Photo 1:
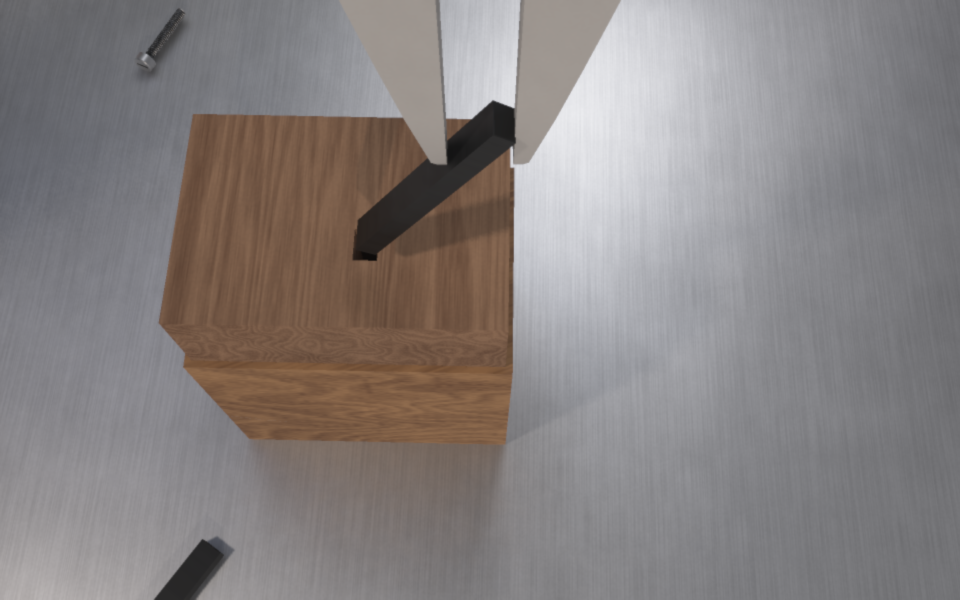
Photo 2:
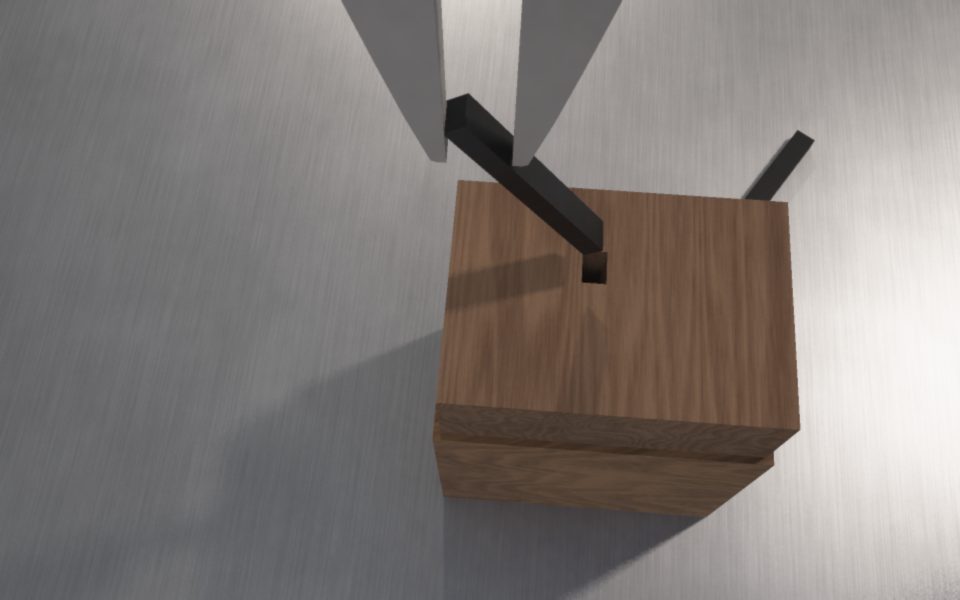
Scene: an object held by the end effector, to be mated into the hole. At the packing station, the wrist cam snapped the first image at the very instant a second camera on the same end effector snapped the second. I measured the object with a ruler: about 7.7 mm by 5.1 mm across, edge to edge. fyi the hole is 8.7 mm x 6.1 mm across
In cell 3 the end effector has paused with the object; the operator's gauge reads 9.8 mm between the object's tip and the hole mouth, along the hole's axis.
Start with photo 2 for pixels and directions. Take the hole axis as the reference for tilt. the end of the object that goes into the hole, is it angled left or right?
right
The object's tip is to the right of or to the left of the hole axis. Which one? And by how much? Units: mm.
left, 2 mm
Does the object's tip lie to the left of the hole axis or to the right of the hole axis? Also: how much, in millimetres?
left, 2 mm
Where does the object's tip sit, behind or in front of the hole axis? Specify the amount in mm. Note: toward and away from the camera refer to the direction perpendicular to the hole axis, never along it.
behind, 3 mm
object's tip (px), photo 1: (366, 237)
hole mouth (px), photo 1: (365, 244)
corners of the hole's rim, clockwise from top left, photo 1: (354, 228), (379, 229), (377, 260), (352, 260)
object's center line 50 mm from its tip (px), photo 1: (480, 141)
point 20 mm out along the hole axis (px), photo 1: (355, 206)
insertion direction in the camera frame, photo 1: [0.00, 0.38, 0.92]
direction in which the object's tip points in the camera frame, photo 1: [-0.54, 0.32, 0.78]
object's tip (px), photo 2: (593, 238)
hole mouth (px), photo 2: (594, 267)
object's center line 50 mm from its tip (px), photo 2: (479, 135)
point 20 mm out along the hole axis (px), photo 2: (604, 230)
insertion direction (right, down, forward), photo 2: [0.00, 0.38, 0.92]
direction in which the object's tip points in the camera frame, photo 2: [0.54, 0.35, 0.77]
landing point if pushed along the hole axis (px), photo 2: (589, 256)
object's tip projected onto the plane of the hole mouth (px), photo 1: (370, 255)
